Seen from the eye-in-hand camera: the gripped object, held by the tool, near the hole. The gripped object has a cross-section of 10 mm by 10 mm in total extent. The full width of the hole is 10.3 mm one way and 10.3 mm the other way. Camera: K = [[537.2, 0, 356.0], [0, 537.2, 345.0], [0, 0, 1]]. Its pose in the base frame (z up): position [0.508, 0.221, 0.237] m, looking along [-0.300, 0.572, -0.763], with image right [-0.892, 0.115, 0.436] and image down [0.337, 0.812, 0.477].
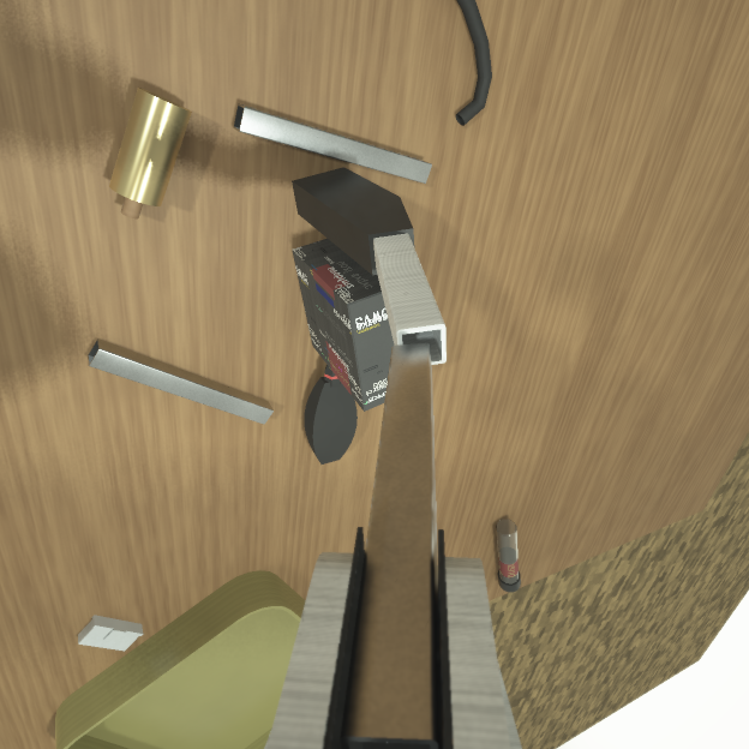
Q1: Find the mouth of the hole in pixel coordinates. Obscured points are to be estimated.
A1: (422, 347)
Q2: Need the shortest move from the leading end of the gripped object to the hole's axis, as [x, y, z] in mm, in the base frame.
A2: [-3.0, -2.5, 1.2]
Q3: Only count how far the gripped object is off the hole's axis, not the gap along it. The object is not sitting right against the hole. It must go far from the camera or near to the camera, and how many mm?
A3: Near to the camera, by 1.9 mm.
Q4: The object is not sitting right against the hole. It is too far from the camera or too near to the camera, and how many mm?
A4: Too far from the camera, by 1.9 mm.
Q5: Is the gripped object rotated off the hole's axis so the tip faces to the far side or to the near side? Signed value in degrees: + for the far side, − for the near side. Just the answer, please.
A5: +13
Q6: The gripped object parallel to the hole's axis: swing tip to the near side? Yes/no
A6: Yes
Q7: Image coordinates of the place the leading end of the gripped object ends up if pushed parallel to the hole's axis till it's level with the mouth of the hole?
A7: (411, 357)
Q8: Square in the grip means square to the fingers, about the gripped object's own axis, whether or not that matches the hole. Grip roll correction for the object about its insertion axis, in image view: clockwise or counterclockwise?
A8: clockwise
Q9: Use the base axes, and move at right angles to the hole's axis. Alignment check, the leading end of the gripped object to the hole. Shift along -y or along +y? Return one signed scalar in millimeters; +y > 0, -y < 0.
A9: -2.5
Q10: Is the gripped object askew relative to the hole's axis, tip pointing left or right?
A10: Right
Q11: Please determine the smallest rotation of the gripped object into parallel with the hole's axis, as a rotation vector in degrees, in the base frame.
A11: [-10, -10, 4]
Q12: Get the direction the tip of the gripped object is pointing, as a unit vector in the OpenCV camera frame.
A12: [0.11, -0.42, 0.90]
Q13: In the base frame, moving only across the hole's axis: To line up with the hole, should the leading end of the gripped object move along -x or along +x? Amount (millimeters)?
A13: -x, 3.0 mm
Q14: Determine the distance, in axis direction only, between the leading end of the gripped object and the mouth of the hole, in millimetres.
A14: 1.9 mm
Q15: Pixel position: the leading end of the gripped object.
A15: (412, 361)
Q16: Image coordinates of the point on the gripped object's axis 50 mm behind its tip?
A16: (406, 482)
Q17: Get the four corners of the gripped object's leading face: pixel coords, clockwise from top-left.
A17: (391, 345), (429, 342), (432, 376), (395, 379)
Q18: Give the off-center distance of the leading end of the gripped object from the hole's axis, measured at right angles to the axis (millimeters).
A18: 4.1 mm
